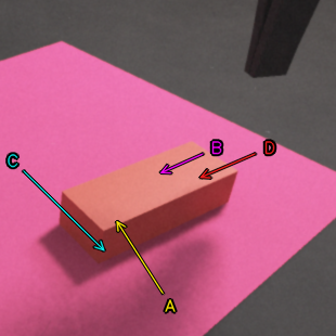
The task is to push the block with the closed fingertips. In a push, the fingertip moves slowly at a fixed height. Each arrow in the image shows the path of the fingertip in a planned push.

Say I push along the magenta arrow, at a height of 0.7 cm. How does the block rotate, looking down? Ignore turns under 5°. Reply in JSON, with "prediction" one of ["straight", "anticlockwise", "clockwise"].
{"prediction": "anticlockwise"}
